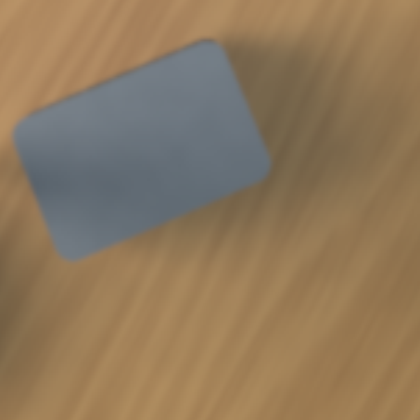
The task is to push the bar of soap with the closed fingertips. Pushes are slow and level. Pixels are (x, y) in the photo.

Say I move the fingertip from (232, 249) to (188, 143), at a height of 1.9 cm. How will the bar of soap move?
It slides, and turns counterclockwise by about 20° (seen from above).

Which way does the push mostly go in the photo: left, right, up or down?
up
